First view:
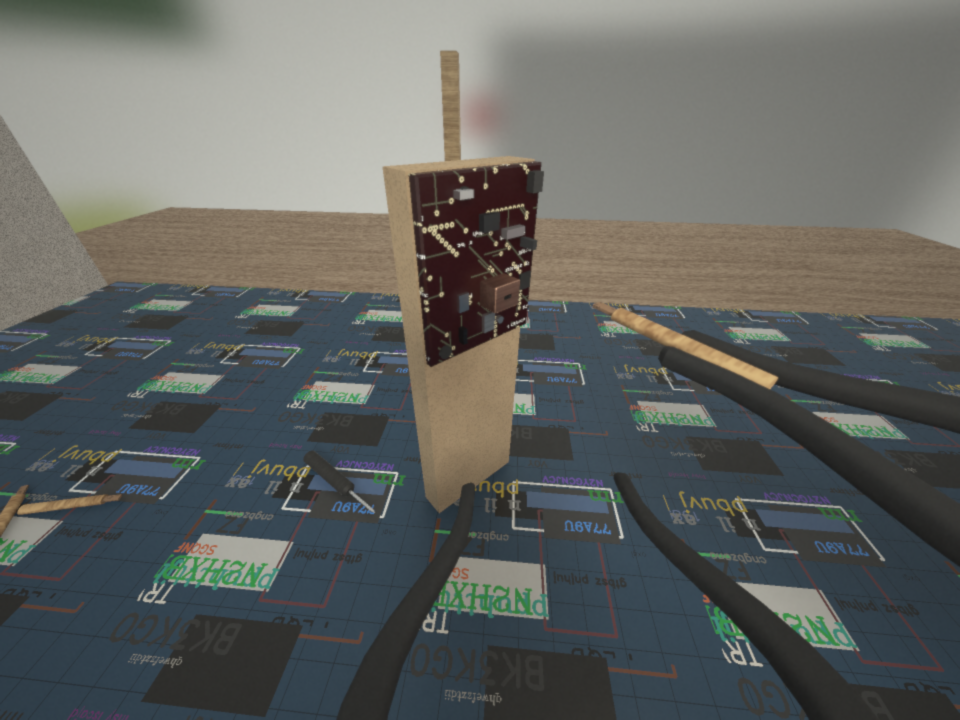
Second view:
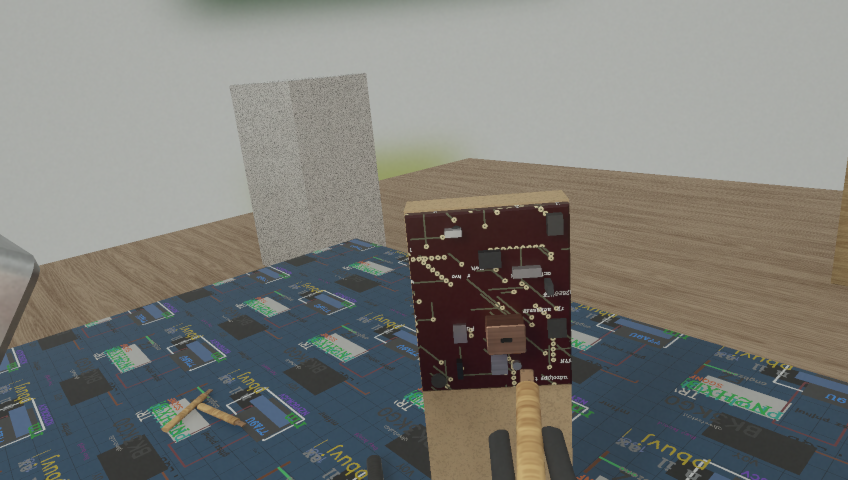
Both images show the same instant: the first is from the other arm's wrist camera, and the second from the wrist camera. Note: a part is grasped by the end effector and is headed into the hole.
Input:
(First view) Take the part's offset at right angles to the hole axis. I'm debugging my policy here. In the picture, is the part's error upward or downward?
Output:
Upward

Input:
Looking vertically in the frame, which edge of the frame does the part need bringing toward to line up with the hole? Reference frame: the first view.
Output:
The bottom edge

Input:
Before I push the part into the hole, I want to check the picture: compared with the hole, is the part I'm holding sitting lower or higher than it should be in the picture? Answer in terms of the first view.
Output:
higher

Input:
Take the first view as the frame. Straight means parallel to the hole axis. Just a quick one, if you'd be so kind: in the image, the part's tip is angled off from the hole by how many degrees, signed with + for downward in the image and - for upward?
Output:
-3°

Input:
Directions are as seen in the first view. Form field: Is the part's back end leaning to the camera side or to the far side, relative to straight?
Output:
The back end leans 5° to the camera side.

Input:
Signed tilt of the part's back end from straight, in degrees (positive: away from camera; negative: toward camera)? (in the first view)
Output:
-5°

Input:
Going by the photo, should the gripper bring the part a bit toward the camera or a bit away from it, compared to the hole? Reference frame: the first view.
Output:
A bit away from the camera, 3 mm.

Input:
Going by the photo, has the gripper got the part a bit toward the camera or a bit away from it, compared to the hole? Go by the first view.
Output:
A bit toward the camera, 3 mm.

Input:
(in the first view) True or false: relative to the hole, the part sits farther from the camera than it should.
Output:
False
